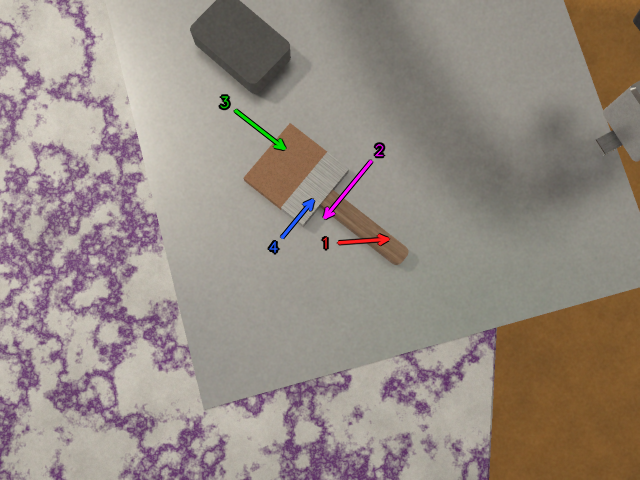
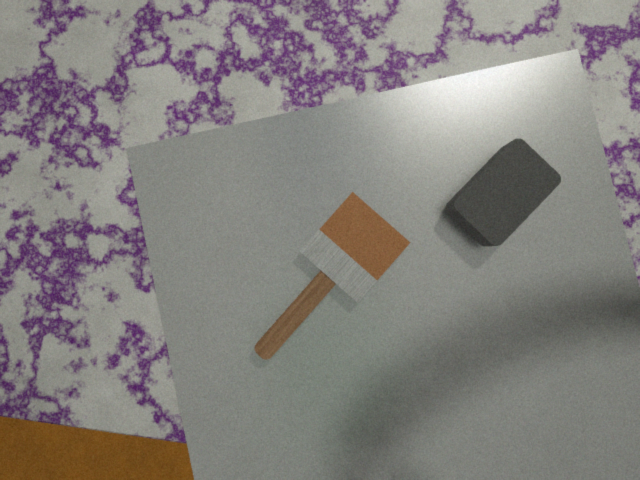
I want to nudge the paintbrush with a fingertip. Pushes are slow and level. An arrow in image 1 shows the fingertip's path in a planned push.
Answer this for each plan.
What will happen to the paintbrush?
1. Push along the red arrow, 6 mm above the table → It slides, and turns counterclockwise by about 15° (seen from above).
